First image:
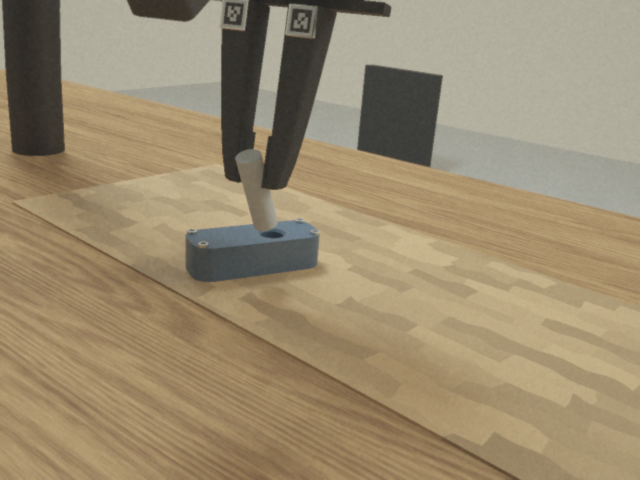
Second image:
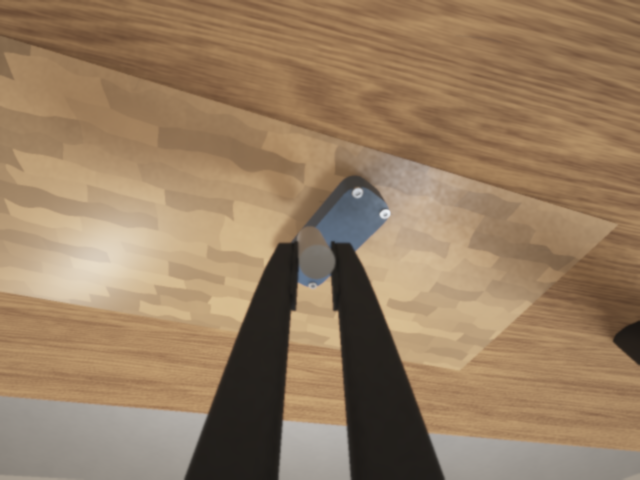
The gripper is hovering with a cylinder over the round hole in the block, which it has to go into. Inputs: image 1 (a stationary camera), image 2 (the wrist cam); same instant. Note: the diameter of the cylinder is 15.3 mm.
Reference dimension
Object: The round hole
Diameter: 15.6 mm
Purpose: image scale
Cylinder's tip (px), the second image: (309, 238)
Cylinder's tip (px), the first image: (265, 223)
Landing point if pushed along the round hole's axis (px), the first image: (264, 244)
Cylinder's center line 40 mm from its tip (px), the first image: (251, 169)

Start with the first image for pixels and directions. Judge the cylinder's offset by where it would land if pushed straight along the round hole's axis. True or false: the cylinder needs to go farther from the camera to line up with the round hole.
True

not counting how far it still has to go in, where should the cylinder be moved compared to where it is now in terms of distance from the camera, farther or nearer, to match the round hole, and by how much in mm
farther, 21.1 mm
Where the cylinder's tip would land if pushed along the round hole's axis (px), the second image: (310, 227)
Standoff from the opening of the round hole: 14.0 mm
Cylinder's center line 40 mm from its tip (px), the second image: (315, 256)
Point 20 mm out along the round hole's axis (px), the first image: (273, 204)
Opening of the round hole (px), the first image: (271, 233)
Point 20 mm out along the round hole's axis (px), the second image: (320, 270)

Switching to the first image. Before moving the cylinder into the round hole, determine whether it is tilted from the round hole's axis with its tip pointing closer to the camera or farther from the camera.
Farther

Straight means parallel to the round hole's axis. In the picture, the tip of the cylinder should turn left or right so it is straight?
left
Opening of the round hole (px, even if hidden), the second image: (319, 252)
